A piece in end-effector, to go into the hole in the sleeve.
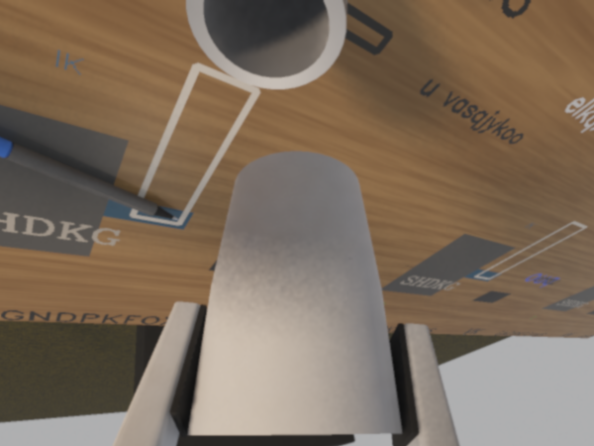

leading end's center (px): (297, 191)
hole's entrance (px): (266, 26)
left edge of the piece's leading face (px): (234, 185)
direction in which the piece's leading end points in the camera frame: [-0.01, -0.89, 0.45]
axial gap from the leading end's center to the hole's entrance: 45.2 mm
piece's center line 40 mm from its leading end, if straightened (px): (275, 400)
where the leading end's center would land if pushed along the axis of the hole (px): (312, 45)
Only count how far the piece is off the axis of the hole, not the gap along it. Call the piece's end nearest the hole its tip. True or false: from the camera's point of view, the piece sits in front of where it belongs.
False
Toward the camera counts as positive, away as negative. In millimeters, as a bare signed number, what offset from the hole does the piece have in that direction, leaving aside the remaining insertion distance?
-2.7
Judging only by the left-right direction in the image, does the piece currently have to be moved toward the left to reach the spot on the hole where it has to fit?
Yes
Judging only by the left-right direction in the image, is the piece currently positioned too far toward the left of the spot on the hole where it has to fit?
No
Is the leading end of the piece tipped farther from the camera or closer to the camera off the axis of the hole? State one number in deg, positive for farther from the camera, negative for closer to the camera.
1.4
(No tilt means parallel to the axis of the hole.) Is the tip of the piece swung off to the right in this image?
No.
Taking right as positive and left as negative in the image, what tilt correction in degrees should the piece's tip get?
4.5°
